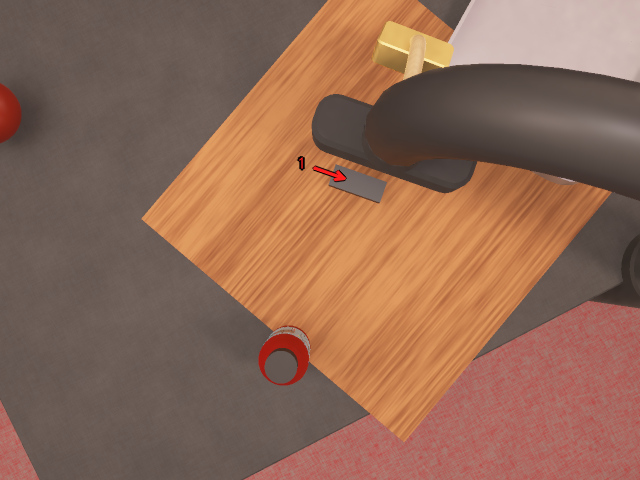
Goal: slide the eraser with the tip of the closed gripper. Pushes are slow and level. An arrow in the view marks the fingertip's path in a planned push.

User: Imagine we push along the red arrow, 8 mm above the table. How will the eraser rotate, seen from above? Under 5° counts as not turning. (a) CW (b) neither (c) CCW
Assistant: b

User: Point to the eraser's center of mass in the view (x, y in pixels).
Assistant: [357, 184]
